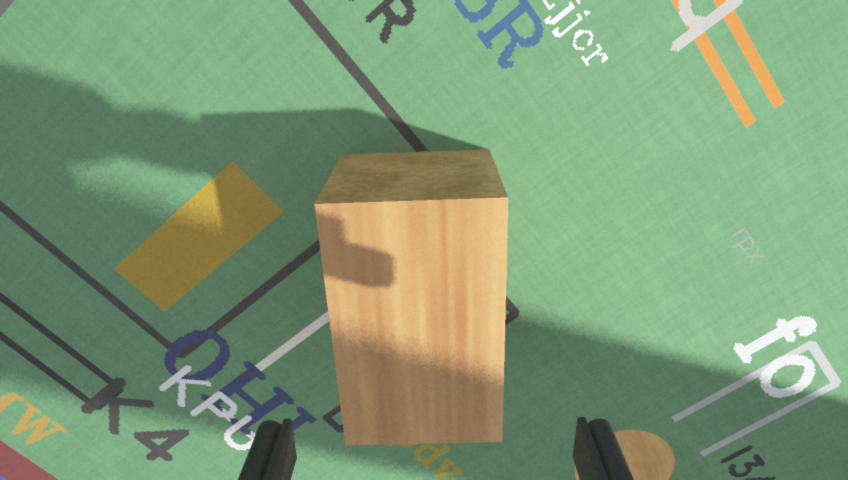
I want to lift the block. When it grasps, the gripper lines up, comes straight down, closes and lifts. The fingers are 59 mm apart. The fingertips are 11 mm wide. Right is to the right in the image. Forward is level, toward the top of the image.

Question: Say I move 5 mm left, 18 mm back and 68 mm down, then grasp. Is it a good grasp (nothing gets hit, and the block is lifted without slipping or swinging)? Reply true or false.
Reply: true

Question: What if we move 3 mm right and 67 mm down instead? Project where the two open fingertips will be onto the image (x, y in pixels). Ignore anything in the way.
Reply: (348, 285) and (532, 283)
